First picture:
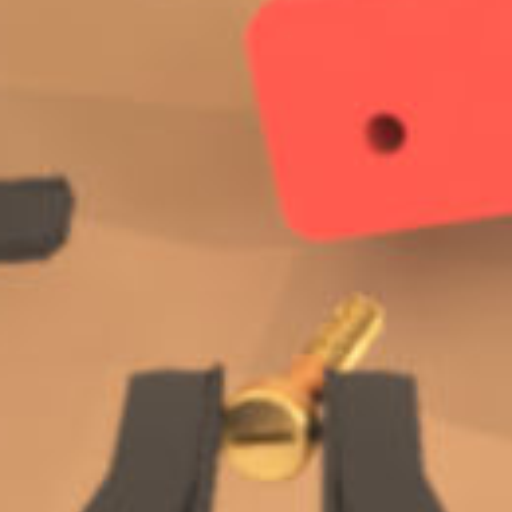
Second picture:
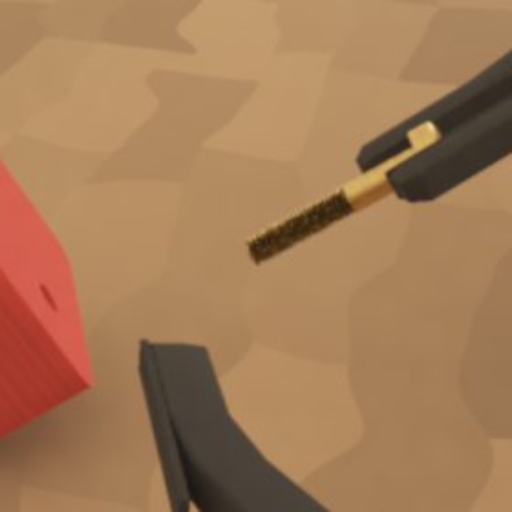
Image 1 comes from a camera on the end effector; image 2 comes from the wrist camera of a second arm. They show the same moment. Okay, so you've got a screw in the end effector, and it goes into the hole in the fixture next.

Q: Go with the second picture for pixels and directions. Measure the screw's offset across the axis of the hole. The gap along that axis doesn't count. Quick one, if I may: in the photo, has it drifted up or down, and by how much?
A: Down, 8 mm
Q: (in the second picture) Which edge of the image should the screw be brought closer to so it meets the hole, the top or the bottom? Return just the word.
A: top
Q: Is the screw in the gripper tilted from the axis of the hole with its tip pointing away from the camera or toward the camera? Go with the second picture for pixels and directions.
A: Away
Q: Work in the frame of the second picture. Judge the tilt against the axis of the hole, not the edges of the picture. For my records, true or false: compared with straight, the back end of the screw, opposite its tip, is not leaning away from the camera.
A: True
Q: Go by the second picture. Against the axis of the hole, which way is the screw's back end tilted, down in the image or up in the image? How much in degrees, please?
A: Down, 1°
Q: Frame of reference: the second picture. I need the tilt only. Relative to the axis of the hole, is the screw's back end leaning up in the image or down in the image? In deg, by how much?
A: Down, 1°
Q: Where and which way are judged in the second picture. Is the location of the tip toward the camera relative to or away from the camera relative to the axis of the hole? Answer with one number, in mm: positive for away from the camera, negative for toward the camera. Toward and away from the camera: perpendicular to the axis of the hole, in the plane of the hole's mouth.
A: 3
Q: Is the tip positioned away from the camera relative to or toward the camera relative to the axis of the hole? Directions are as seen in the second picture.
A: Away
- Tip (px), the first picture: (361, 317)
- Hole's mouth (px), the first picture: (384, 134)
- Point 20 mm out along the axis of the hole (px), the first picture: (359, 198)
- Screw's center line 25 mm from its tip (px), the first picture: (273, 425)
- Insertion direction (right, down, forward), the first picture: [0.13, -0.37, 0.92]
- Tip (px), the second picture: (250, 253)
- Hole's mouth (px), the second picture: (48, 297)
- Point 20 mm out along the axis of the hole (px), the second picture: (178, 221)
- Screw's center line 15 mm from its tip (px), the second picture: (353, 197)
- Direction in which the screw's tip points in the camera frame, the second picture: [-0.80, 0.46, 0.39]
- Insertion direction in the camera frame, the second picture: [-0.83, 0.50, 0.24]
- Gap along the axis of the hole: 26 mm
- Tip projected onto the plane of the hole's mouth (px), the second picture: (84, 349)
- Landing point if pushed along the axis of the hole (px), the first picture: (393, 222)
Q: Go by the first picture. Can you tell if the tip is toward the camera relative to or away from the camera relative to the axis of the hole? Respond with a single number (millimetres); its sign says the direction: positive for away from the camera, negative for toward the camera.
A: 8
